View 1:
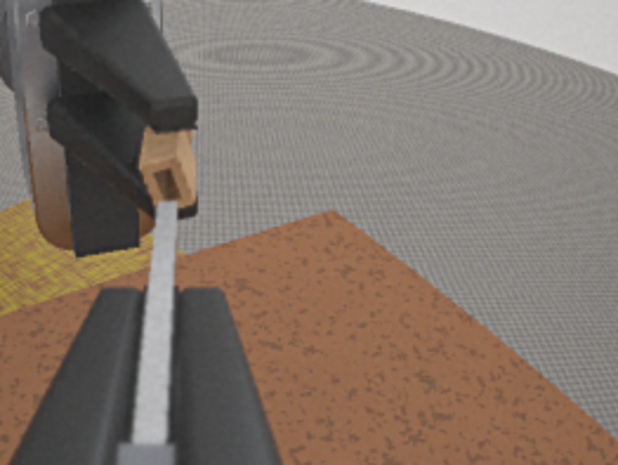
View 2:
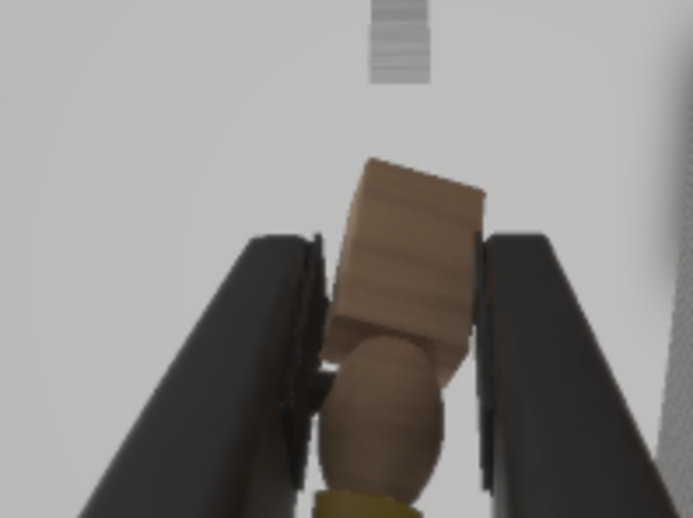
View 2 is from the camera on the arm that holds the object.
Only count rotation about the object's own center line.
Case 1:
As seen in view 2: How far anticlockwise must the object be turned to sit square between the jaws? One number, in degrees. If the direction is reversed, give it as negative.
18
